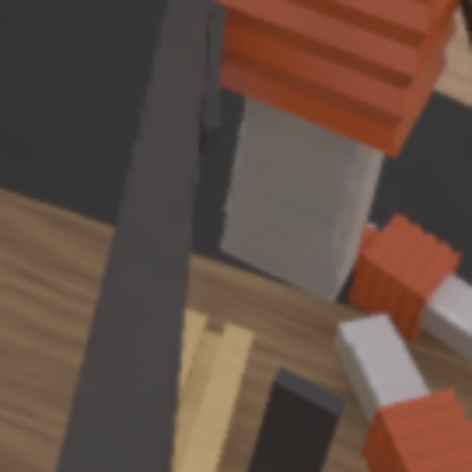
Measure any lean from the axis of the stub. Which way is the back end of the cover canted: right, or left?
It's canted left.
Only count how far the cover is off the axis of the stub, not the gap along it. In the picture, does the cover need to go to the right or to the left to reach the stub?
It needs to go to the right.
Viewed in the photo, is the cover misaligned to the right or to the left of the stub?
Left
